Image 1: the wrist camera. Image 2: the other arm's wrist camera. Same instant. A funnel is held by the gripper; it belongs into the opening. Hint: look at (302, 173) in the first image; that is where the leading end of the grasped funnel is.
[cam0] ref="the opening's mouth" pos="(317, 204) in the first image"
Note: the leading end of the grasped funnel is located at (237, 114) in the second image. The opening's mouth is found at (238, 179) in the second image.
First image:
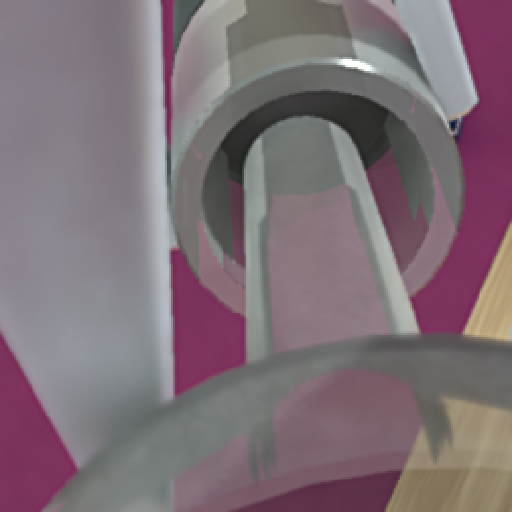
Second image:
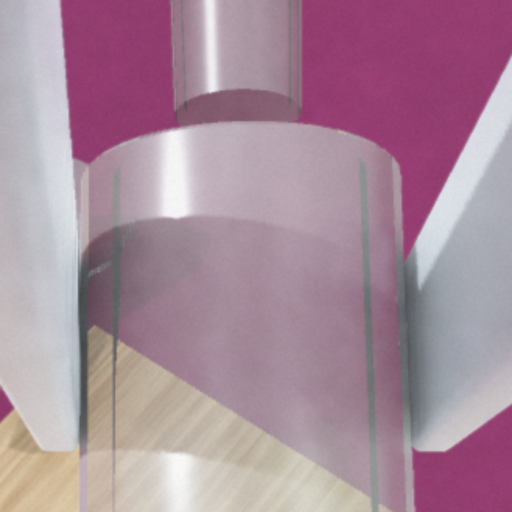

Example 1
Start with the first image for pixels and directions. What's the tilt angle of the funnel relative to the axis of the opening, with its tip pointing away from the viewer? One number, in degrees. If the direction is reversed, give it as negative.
0
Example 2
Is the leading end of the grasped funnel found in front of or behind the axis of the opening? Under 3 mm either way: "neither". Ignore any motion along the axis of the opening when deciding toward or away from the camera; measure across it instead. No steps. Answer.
in front
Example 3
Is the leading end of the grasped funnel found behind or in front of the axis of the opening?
in front
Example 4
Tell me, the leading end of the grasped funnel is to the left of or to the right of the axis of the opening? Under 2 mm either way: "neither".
neither
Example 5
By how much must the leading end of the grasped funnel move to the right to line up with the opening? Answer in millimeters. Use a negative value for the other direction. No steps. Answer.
+1
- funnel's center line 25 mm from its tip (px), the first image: (324, 295)
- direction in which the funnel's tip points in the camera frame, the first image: [-0.01, -0.52, 0.85]
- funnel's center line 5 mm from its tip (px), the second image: (236, 57)
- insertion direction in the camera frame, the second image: [0.00, 0.98, -0.19]
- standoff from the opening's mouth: 4 mm
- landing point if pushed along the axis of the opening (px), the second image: (238, 159)
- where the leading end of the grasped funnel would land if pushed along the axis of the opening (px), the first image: (300, 157)
